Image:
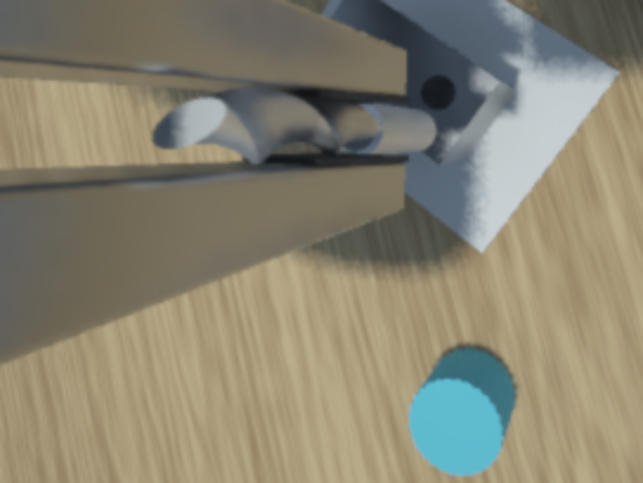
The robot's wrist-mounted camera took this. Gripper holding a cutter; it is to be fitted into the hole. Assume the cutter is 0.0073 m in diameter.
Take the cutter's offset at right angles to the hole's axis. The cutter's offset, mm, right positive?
3 mm
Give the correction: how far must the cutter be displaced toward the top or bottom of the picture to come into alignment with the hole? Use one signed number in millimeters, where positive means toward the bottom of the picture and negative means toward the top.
-8 mm
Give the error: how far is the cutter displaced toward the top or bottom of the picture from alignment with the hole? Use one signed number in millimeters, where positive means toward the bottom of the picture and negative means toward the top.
+8 mm
